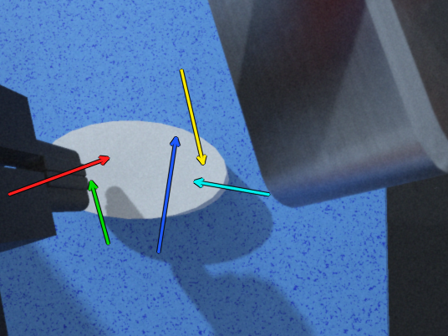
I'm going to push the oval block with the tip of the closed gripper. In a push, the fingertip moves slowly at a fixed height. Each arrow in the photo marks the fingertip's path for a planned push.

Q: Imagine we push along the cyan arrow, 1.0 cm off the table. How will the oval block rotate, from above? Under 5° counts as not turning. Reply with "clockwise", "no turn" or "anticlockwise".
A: no turn
